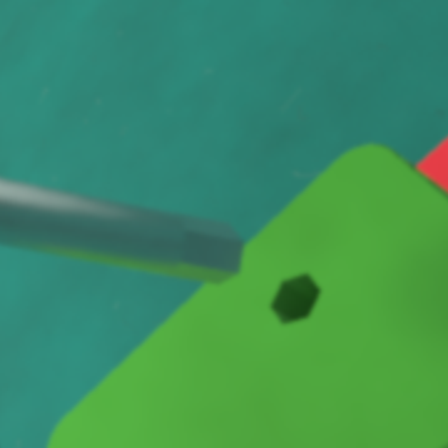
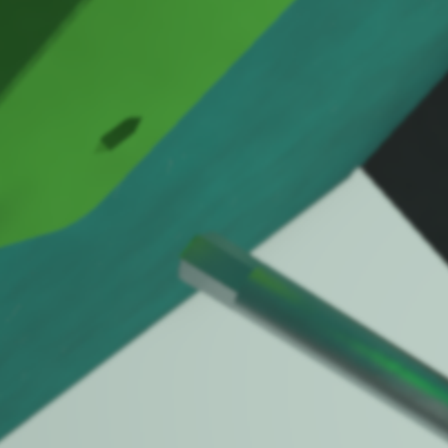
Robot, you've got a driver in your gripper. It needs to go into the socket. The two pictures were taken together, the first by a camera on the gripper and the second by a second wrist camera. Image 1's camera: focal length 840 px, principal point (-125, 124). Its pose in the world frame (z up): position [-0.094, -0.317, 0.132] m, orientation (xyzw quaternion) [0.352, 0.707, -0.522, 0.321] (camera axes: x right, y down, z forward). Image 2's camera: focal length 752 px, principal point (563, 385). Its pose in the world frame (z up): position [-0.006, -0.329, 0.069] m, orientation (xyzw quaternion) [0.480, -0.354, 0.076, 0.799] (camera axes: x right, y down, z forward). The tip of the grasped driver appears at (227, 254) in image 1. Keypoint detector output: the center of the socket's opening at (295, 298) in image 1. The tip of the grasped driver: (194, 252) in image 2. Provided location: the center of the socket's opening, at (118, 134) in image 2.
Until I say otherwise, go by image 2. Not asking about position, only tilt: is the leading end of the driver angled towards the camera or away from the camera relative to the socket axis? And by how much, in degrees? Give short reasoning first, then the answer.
If it were straight, the driver would be seen about 82° from end-on
It's seen about 68° from end-on
Its rear end leans 82 - 68 = 14° towards the camera, so its leading end points away from the camera
=> 14° away
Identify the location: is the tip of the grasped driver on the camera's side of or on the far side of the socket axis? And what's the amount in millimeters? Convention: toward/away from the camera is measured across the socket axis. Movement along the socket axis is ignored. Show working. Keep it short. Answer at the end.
Image 2: leading end at (194, 252), socket at (118, 134)
Image 1: leading end at (227, 254), socket at (295, 298)
Let g be the gap along the axis, d the offset away from image 2's camera, and s the offset downward in image 2
s ≈ 4.6 mm
In image 2 it looks 18.0 mm out along the axis: 0.96 g + 0.27 d = 18.0
In image 1 it looks 0.1 mm across the axis (down is positive): -0.67 d - 0.74 s = 0.1
Solving: g = 20.2 mm, d = -5.2 mm
=> 5.2 mm to the camera's side
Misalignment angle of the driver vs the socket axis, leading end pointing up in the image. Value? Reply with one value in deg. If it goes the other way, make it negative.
-13
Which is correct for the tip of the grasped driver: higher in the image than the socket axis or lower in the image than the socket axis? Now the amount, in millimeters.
4.6 mm lower
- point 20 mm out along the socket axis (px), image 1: (202, 237)
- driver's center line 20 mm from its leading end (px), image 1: (102, 230)
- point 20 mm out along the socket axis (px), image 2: (219, 235)
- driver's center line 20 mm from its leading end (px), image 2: (308, 323)
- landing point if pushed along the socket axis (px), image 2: (85, 146)
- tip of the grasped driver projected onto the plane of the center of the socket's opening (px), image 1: (324, 318)
